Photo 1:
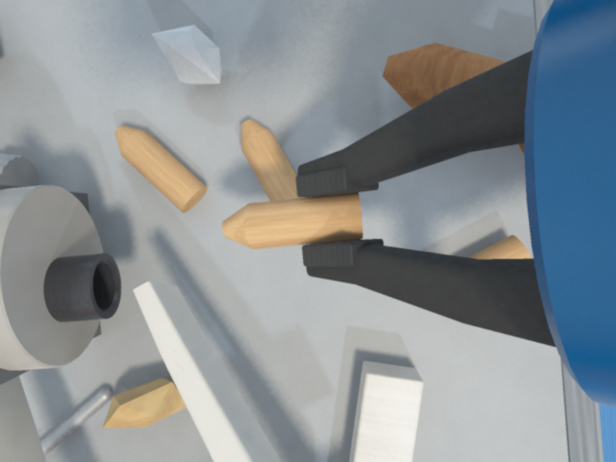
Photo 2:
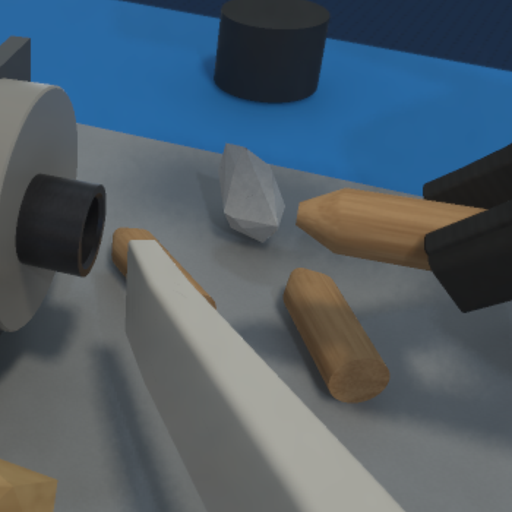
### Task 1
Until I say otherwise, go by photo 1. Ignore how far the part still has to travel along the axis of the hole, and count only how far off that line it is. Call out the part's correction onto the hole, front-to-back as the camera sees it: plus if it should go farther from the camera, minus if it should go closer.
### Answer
+5.5 mm
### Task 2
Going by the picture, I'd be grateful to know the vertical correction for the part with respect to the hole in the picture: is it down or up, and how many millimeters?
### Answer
Down, 14.4 mm
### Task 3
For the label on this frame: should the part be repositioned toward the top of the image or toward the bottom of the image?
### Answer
Bottom
